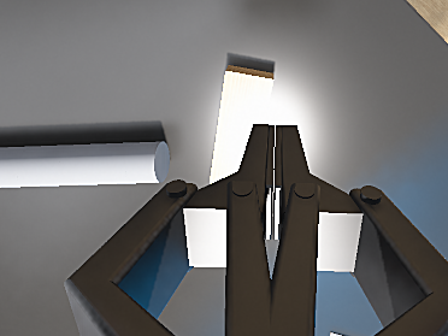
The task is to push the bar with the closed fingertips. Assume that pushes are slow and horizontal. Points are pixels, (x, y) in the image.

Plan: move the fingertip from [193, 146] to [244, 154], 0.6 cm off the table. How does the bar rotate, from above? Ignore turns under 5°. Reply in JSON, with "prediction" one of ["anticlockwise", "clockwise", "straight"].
{"prediction": "anticlockwise"}
